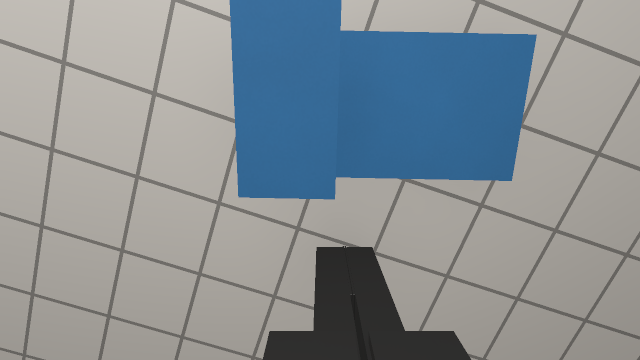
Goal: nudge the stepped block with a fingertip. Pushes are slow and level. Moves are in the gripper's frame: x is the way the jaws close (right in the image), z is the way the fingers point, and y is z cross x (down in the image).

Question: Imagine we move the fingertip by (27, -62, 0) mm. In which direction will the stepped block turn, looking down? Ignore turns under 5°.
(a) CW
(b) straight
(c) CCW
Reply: c
